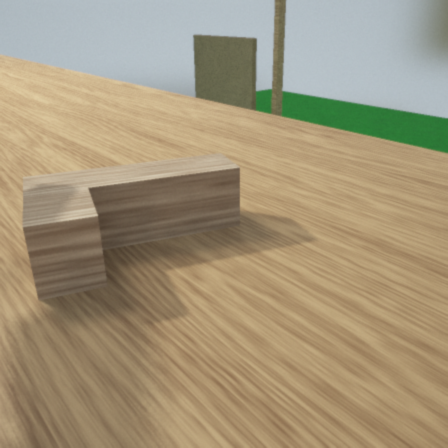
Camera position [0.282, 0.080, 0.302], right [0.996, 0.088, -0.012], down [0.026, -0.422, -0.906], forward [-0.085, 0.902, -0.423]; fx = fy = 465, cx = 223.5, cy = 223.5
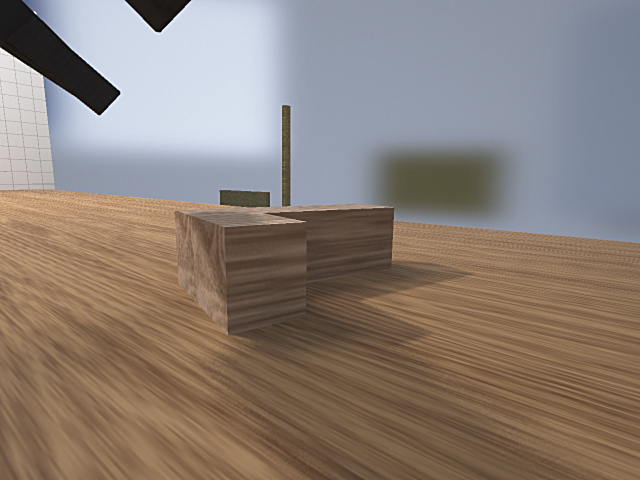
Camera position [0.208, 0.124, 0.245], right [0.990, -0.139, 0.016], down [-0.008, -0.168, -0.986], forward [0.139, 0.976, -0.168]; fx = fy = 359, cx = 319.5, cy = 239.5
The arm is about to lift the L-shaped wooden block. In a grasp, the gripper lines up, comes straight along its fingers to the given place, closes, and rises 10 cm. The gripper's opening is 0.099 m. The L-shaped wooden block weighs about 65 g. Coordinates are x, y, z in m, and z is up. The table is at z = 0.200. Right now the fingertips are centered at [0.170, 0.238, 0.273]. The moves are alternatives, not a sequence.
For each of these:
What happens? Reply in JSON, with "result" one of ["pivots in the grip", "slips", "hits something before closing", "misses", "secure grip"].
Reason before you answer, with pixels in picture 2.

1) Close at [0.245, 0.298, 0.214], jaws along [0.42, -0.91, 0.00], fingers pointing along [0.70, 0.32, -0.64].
Open fingertips: [295, 228] and [419, 259]
Their height above the table: 0.014 m
Way in: clear.
The fingers overlap it by 0.032 m from their tips.
Width at the pads: 0.026 m
Once gripped, the pads press on it head-on.
Weight: about 65 g
Center of mass: [286, 246]
The pads can hold that.
Answer: {"result": "secure grip"}

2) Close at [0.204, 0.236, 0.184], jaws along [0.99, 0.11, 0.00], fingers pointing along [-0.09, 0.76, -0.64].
Open fingertips: [88, 382] and [393, 348]
Their height above the table: -0.016 m
Way in: a finger hits the table at [455, 339].
Answer: {"result": "hits something before closing"}

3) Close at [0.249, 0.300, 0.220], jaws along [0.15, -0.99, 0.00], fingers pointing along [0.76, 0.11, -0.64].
Open fingertips: [321, 218] and [397, 246]
Their height above the table: 0.020 m
Way in: clear.
The fingers overlap it by 0.023 m from their tips.
Width at the pads: 0.035 m
Once gripped, the pads press on it head-on.
Weight: about 65 g
Center of mass: [286, 246]
The pads can hold that.
Answer: {"result": "secure grip"}
